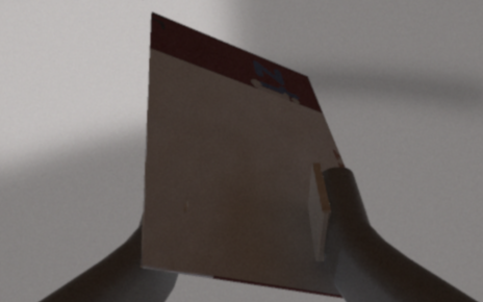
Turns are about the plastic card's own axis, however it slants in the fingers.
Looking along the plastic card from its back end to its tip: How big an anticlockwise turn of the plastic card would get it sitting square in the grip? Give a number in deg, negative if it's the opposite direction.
+28.3

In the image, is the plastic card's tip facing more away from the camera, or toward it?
away

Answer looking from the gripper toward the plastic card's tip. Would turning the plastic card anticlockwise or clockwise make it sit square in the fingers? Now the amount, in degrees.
28.3° anticlockwise

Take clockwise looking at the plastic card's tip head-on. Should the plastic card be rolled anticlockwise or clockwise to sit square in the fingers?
clockwise
